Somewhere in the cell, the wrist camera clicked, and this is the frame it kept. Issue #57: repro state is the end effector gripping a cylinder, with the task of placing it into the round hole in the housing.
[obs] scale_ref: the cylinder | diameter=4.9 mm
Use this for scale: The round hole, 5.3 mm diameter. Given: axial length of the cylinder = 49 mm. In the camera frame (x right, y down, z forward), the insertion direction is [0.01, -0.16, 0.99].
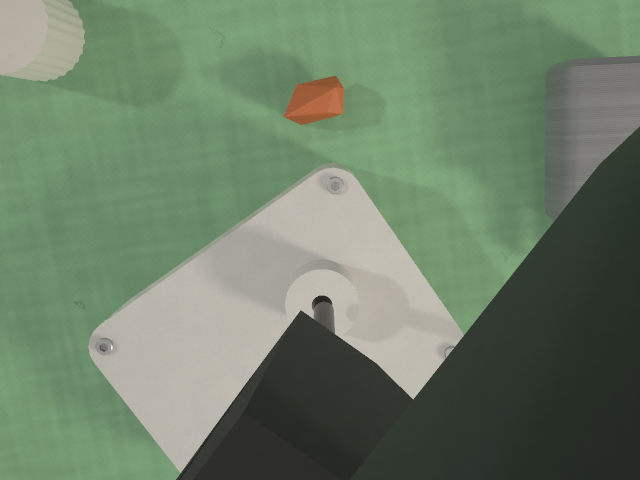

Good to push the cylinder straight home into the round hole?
Yes. It's lined up and straight, so push it straight in.
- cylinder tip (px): (323,311)
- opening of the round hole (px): (322,305)
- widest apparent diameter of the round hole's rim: 21 px
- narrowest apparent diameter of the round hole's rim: 20 px
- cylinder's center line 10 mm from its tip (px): (323,323)
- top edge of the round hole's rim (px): (322,295)
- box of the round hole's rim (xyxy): [311, 295, 332, 315]
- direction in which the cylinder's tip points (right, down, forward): [0.01, -0.16, 0.99]

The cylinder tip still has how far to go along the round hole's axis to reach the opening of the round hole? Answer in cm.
Hard to tell when looking along the axis: probably 0.20 to 2.10 cm. A side view would settle it.
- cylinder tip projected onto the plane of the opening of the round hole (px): (324,304)
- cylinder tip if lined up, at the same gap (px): (321,312)
